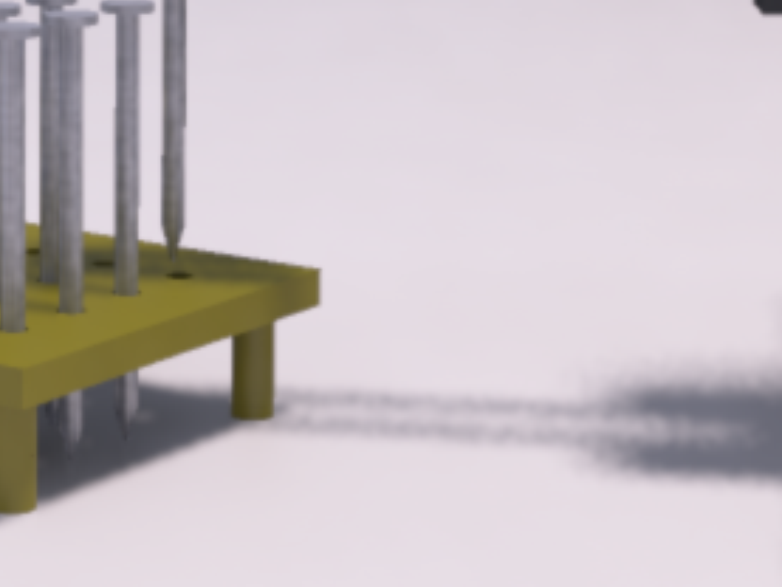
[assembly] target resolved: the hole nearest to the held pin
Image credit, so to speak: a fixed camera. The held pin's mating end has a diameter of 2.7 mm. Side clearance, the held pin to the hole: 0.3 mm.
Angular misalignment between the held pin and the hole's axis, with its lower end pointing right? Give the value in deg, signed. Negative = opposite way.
0.0
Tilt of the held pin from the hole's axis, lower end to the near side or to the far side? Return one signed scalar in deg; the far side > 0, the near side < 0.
-0.4
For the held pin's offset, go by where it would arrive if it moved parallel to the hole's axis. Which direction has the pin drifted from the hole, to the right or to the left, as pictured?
It has drifted to the left.
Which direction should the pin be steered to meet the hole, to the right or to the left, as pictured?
It should be steered to the right.
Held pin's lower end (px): [172, 260]
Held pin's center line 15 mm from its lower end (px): [173, 130]
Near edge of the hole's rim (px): [179, 279]
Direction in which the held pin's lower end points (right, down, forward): [0.00, 0.98, 0.18]
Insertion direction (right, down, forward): [0.00, 0.98, 0.18]
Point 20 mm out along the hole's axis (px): [180, 101]
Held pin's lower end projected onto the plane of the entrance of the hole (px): [172, 272]
